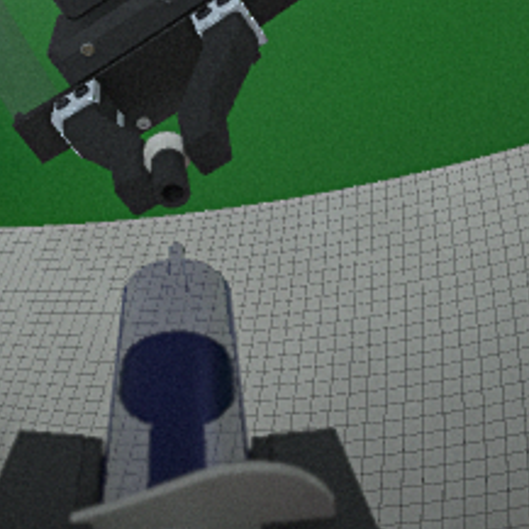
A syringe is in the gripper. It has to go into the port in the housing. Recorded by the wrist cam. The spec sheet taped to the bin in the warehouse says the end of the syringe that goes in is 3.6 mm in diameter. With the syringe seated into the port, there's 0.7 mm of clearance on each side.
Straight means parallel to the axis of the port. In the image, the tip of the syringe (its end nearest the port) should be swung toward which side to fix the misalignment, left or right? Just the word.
left
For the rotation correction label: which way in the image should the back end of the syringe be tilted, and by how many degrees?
Right, 4°
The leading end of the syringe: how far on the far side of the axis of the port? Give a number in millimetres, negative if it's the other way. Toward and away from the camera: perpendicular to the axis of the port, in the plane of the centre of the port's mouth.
+1
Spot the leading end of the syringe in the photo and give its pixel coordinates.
(176, 248)
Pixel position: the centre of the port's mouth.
(172, 193)
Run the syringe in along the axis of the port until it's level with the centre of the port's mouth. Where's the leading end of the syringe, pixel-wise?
(169, 196)
